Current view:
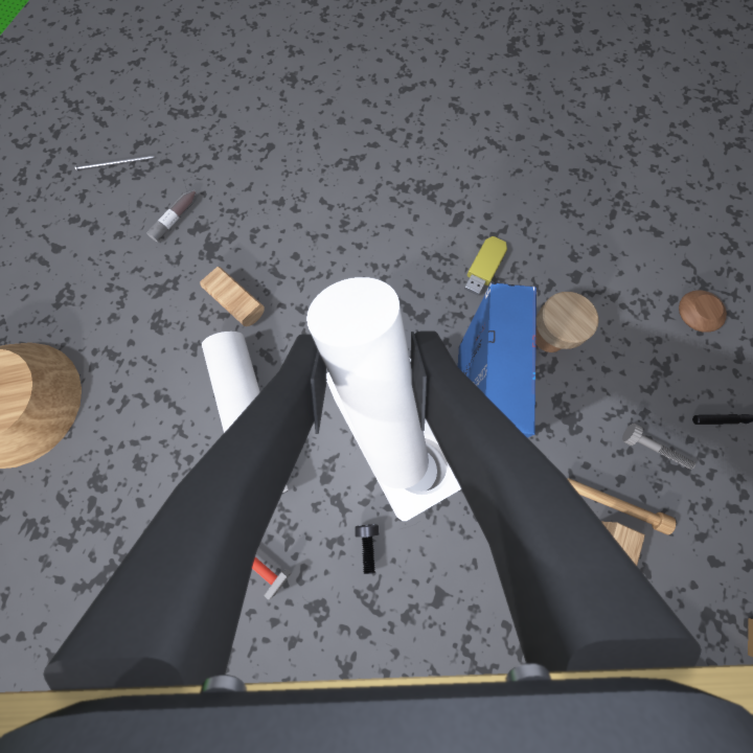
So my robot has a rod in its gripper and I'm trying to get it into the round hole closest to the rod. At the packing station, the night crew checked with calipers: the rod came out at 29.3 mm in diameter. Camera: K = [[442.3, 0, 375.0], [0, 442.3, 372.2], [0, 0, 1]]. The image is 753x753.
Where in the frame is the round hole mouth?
(421, 463)
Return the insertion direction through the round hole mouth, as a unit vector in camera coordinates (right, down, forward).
[0.01, 0.29, 0.96]
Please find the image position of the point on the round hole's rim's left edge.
(394, 463)
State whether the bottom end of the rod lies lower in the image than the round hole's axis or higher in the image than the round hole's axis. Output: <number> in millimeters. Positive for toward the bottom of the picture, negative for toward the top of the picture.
1
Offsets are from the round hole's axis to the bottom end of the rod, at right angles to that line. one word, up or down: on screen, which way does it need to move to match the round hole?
up
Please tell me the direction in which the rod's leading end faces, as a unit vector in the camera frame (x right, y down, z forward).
[0.18, 0.58, 0.80]
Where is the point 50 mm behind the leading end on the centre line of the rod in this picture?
(384, 412)
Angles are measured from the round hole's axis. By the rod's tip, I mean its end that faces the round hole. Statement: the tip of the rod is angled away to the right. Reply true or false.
true
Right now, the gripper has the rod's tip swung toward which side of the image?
Right
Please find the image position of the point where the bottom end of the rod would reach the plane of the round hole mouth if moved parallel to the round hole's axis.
(398, 465)
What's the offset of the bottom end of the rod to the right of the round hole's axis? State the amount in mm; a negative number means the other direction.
-13
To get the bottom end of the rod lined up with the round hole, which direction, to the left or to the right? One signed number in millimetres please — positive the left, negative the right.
-13
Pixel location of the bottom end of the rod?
(400, 461)
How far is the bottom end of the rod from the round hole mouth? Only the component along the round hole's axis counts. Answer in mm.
Can't tell exactly from nearly end-on: about 0 to 27 mm. A side view would help.
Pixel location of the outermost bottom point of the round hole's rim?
(422, 491)
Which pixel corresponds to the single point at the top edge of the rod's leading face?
(400, 436)
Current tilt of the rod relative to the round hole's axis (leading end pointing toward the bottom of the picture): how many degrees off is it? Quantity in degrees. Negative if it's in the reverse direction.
19
